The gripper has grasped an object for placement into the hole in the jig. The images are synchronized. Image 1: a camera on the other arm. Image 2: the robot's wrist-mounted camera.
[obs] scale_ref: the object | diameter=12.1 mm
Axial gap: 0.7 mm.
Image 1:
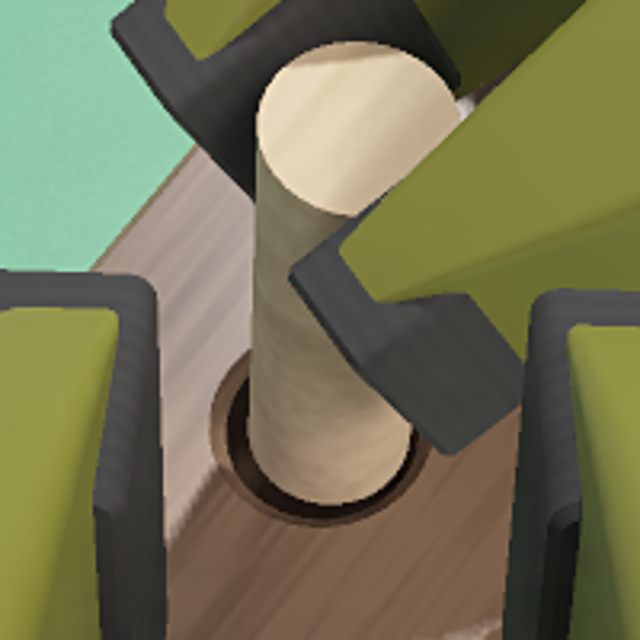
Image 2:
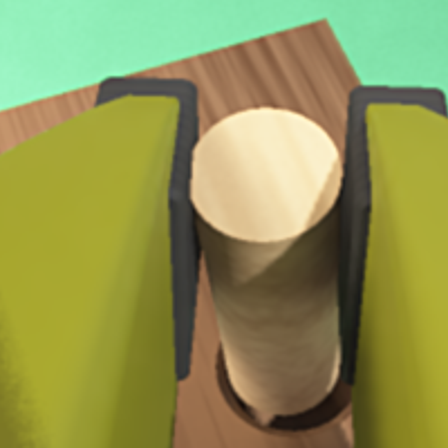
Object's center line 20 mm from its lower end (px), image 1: (342, 298)
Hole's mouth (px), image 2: (293, 364)
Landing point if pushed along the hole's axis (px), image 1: (329, 434)
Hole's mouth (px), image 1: (321, 423)
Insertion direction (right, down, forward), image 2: [-0.03, 0.53, 0.85]
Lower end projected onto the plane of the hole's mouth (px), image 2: (283, 364)
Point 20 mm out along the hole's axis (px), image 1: (305, 293)
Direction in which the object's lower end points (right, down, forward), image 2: [0.01, 0.45, 0.89]

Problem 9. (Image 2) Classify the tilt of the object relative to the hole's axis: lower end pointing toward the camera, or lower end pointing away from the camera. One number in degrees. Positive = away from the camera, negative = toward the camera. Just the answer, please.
5

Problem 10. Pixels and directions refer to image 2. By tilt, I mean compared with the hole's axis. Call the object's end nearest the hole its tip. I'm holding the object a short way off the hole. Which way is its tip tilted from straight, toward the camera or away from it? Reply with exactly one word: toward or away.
away
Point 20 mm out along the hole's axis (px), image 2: (296, 271)
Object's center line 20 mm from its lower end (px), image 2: (275, 283)

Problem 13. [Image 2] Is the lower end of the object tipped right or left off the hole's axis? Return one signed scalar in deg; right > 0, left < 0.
2

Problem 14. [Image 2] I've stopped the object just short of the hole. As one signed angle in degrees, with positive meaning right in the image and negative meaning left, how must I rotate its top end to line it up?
2°
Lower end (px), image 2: (283, 361)

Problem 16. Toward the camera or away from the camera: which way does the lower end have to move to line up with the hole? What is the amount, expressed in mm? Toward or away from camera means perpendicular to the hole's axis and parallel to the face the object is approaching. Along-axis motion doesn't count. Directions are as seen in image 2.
0 mm
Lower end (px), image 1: (329, 430)

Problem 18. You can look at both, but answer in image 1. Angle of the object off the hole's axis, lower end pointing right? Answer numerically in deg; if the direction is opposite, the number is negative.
-6

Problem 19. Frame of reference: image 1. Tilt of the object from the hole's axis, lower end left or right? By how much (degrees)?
6° left

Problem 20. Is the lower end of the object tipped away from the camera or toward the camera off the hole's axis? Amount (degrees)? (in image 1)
0°
